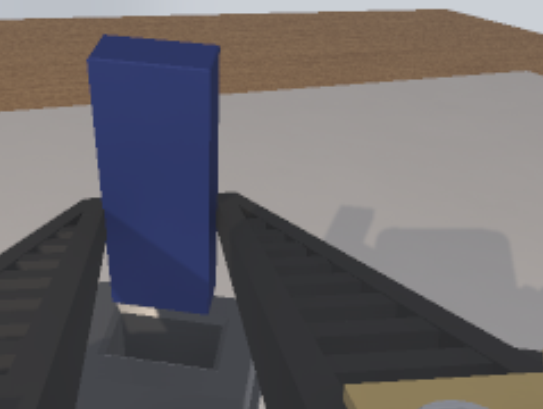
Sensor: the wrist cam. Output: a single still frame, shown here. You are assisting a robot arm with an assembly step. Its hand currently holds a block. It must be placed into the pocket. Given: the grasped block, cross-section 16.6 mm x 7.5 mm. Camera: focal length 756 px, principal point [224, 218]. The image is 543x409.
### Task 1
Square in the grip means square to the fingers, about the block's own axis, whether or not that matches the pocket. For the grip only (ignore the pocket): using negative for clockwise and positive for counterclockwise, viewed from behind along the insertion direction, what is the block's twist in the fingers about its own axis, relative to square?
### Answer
-15°
